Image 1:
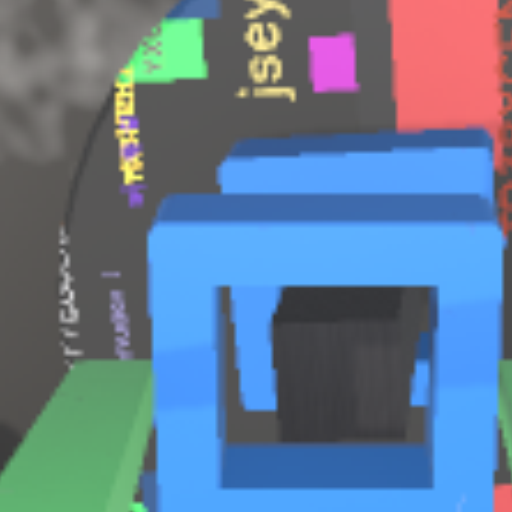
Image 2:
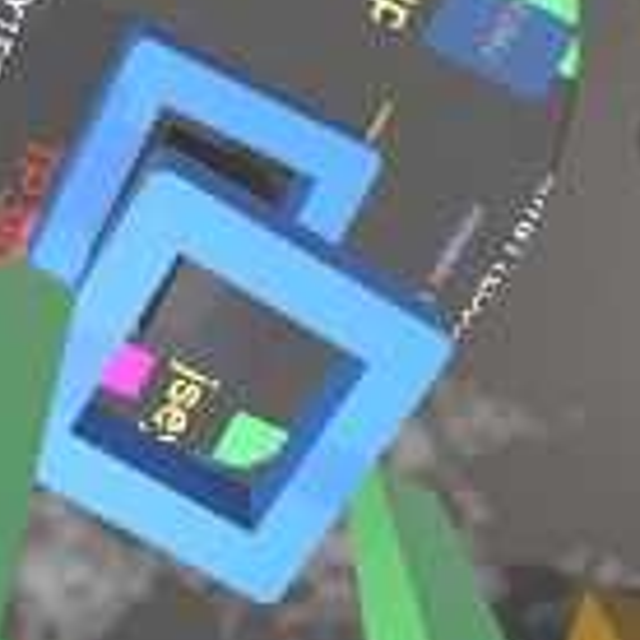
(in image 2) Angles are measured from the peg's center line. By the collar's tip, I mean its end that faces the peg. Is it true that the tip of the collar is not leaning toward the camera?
Yes
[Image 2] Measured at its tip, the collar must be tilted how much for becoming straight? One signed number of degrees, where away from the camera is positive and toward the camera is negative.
-4°
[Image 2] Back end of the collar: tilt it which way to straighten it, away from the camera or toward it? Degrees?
Away from the camera, 4°
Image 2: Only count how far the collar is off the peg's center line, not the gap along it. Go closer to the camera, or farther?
Closer.
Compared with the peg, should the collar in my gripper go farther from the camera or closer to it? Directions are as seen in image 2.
It should go closer to the camera.
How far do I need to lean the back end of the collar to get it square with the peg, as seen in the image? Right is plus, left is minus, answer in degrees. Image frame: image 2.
4°
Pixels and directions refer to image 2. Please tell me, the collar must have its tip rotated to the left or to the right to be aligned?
To the left.
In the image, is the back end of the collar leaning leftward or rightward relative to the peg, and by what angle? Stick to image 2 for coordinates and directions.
Leftward, 4°
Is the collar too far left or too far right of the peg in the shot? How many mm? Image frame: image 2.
Left, 1.9 mm
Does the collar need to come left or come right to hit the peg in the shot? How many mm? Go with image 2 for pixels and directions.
Right, 1.9 mm
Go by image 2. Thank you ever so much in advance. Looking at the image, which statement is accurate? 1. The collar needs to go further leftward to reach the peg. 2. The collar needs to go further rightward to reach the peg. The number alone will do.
2
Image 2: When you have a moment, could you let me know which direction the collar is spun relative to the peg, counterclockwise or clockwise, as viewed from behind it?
Clockwise
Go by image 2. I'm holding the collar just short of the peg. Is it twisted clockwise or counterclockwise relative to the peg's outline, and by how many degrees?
Clockwise, 4 degrees.
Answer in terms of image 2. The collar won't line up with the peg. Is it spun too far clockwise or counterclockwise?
It's spun 4° too far clockwise.
